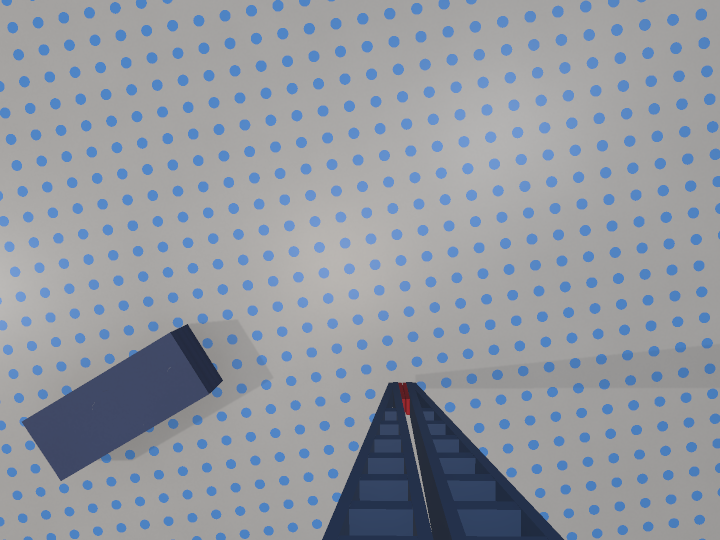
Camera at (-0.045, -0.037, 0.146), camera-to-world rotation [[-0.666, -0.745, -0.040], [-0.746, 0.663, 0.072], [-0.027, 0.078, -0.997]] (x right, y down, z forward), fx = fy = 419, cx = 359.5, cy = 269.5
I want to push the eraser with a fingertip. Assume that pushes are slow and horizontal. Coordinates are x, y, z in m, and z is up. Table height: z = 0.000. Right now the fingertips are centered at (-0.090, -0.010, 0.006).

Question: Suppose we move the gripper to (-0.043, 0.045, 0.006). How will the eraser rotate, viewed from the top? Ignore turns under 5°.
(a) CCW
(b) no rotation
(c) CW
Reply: b

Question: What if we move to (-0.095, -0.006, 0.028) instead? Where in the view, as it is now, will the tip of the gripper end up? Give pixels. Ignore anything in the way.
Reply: (406, 437)

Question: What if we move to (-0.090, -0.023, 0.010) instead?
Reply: (432, 368)
